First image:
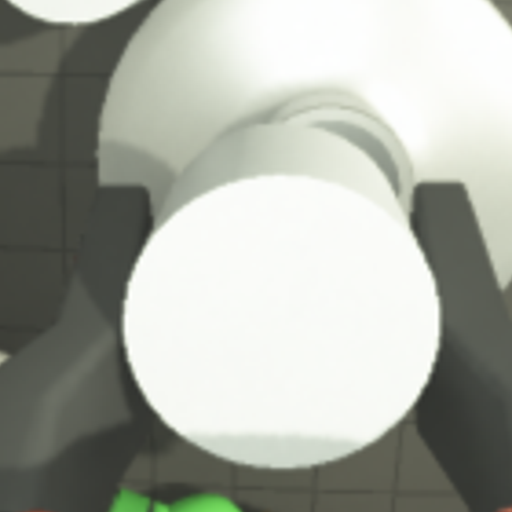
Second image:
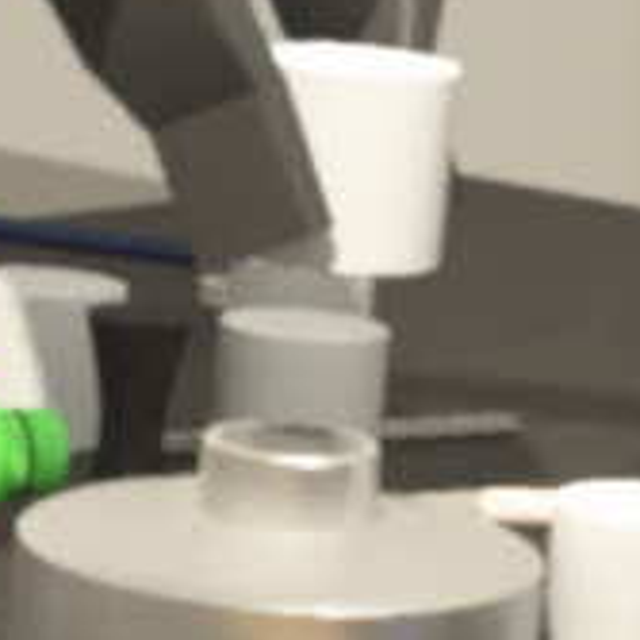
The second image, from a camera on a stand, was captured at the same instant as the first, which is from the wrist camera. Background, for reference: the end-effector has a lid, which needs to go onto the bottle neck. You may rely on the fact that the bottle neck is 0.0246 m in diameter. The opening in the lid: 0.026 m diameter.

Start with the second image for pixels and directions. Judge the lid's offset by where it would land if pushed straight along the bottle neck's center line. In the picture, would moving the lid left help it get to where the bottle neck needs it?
Yes
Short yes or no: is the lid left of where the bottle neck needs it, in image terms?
No
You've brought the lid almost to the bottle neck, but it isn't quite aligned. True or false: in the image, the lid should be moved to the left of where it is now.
True
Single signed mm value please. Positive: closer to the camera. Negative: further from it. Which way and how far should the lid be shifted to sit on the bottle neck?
6.0
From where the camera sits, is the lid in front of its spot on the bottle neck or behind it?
behind
